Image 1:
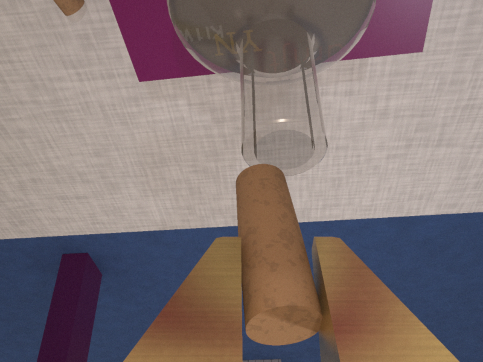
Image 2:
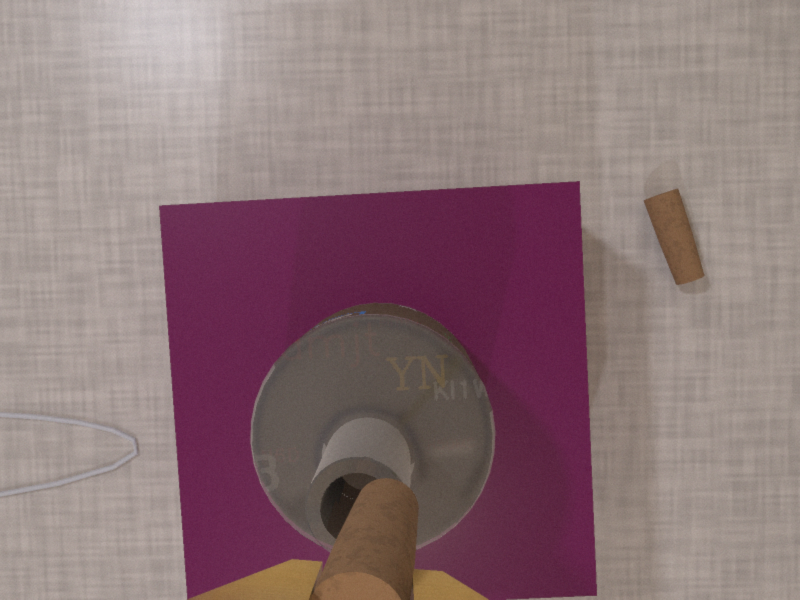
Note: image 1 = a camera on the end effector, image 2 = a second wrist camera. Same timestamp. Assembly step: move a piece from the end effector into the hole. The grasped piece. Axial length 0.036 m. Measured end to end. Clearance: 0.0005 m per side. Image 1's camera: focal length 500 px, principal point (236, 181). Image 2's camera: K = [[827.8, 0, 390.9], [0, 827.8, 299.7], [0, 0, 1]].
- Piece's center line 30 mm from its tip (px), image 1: (279, 295)
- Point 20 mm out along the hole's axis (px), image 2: (349, 547)

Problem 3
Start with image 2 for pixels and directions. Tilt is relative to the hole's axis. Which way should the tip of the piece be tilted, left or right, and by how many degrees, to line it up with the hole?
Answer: Left, 4 degrees

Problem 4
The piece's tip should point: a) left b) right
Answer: a
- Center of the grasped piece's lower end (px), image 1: (260, 182)
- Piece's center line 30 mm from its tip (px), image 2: (363, 594)
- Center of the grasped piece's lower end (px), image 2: (387, 507)
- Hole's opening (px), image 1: (284, 150)
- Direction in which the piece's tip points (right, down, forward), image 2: [0.11, -0.18, 0.98]
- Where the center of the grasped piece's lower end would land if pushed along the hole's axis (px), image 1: (259, 159)
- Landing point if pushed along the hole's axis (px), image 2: (388, 496)
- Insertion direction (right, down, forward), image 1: [-0.01, -0.79, 0.61]
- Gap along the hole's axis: 6.9 mm
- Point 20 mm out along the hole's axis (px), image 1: (290, 222)

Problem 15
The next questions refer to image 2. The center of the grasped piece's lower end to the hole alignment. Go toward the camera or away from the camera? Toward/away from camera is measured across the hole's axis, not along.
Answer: Away

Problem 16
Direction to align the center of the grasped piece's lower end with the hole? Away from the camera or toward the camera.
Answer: Away
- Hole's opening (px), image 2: (357, 509)

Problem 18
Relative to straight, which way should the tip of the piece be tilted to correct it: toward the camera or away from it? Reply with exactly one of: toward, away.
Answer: away

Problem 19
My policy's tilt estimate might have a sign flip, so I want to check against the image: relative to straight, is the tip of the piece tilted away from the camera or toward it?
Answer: The tip is tilted toward the camera.

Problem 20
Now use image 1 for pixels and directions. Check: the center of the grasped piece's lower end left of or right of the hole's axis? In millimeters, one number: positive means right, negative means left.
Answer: -6.0

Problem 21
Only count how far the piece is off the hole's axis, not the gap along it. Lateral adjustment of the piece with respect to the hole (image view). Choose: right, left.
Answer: Right
